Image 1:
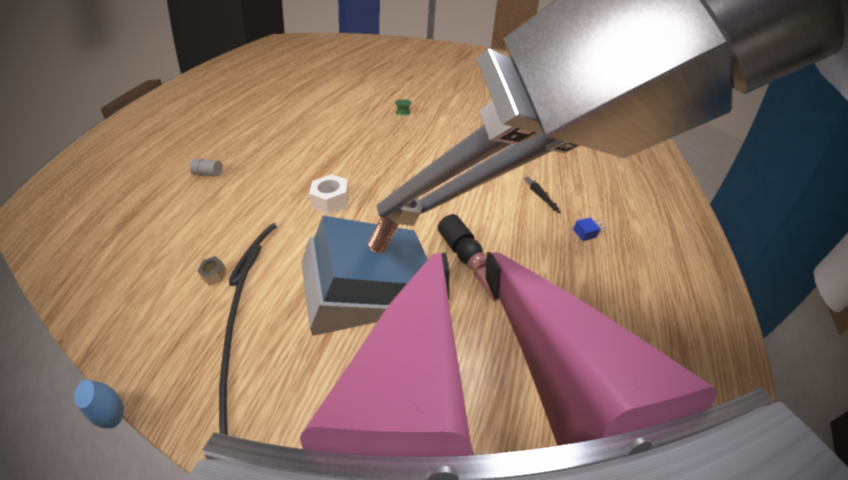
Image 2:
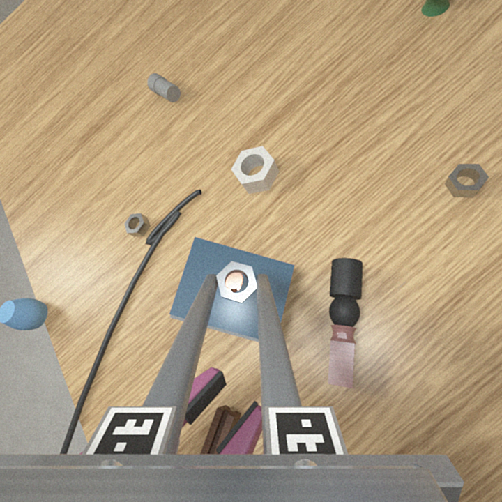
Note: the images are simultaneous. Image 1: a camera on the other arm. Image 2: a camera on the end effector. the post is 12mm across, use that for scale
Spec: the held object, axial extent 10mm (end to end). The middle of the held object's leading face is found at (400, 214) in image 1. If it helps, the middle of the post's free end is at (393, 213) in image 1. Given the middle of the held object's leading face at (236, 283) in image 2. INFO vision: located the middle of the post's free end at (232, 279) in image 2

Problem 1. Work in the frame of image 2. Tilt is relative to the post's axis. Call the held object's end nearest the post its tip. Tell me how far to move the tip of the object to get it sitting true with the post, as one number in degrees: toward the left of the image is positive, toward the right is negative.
3°
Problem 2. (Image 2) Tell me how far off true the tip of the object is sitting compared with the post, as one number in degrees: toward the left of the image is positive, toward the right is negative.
-3°
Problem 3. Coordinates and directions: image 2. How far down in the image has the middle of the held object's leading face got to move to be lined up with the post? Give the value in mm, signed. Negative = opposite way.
-2.8
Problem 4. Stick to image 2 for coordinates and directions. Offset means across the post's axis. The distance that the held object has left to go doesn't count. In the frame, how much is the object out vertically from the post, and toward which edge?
2.8 mm, toward the bottom edge
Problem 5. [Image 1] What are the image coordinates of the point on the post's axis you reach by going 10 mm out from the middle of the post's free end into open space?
(400, 200)
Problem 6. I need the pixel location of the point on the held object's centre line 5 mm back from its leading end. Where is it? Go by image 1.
(403, 207)
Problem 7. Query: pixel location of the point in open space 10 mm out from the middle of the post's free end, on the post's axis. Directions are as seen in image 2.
(233, 276)
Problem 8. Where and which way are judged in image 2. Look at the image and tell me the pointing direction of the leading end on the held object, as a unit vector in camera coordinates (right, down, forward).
[-0.03, 0.23, 0.97]
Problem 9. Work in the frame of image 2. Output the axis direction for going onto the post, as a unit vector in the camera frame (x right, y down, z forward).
[-0.08, 0.22, 0.97]
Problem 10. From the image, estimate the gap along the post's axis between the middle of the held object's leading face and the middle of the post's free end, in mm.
1.4 mm
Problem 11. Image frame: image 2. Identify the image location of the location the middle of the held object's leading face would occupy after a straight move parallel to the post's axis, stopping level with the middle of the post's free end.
(236, 284)
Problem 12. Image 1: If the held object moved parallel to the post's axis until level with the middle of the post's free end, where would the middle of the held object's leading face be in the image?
(399, 216)
